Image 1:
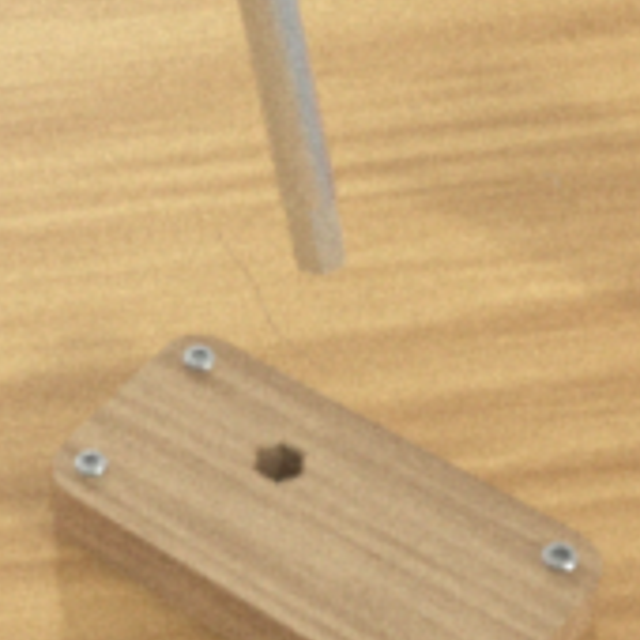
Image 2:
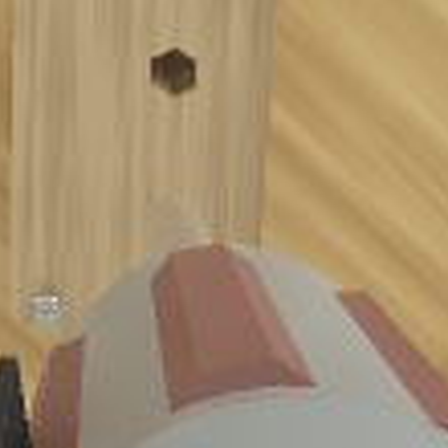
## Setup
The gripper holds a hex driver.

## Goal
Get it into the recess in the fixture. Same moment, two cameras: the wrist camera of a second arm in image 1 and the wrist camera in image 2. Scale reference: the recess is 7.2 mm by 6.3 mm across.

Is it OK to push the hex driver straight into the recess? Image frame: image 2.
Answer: Not yet. Tilt the hex driver's tail end 2.2° to the left and 17.6° away from the viewer, pivoting on its leading end. Roll it 4.7° clockwise, as seen from its tail end. Shift the hex driver 3 mm toward the viewer. Then guide it straight in.
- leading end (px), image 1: [322, 262]
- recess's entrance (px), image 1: [279, 460]
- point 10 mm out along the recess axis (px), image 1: [284, 413]
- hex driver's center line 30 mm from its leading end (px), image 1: [279, 56]
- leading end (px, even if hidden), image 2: [171, 222]
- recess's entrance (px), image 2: [173, 73]
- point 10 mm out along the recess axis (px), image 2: [173, 100]
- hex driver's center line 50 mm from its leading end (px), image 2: [194, 303]
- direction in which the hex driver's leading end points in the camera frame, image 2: [-0.10, 0.09, 0.99]
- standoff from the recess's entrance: 41 mm
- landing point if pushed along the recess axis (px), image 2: [172, 94]
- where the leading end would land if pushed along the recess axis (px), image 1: [298, 471]
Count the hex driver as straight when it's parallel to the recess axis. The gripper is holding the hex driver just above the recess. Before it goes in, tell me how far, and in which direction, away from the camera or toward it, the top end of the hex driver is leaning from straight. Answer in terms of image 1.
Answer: 10.3 degrees, away from the camera
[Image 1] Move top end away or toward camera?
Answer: toward
